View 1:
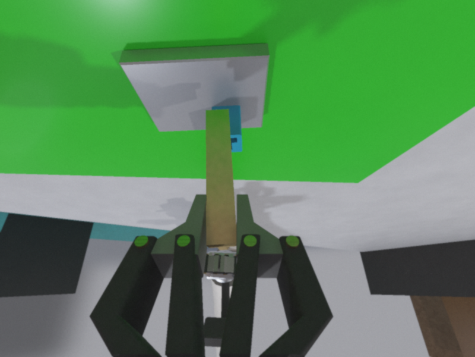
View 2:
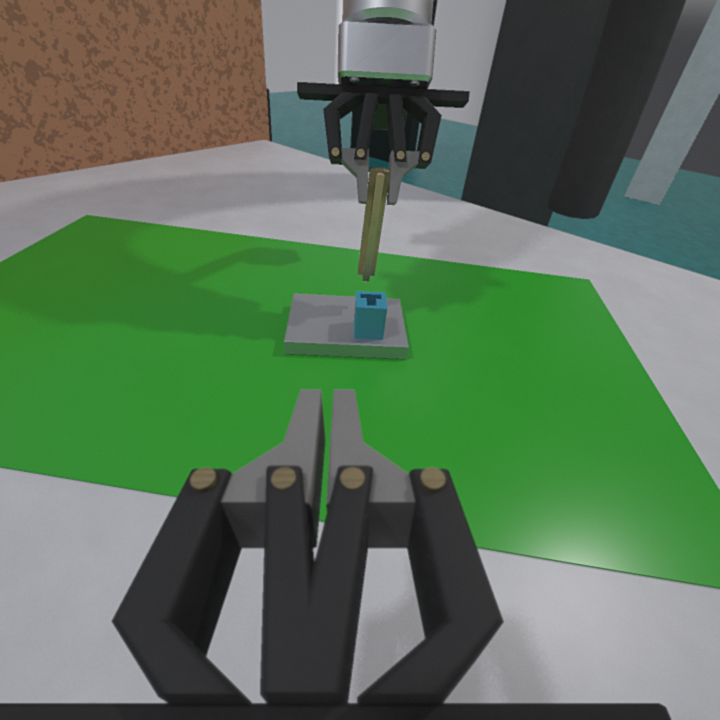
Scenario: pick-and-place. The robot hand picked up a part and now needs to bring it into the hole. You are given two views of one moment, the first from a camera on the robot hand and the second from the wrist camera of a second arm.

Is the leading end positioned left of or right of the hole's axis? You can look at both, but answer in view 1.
left

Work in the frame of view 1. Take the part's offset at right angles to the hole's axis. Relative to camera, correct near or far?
Far

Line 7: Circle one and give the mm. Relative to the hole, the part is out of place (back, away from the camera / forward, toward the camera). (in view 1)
Forward, toward the camera, 28.9 mm

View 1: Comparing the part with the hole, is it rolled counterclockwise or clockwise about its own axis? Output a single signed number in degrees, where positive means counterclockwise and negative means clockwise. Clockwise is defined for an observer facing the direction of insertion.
-2
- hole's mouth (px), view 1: [227, 144]
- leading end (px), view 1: [218, 116]
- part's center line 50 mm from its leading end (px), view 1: [221, 196]
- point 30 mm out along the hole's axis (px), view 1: [227, 182]
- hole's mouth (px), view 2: [371, 299]
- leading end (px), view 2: [365, 277]
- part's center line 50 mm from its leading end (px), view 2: [375, 209]
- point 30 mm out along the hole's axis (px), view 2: [375, 258]
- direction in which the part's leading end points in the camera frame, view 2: [-0.11, 0.77, 0.63]
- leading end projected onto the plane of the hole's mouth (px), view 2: [365, 278]
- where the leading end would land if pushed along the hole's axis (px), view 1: [218, 115]

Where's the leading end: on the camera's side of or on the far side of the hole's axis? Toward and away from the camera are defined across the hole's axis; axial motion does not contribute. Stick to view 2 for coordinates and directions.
far side
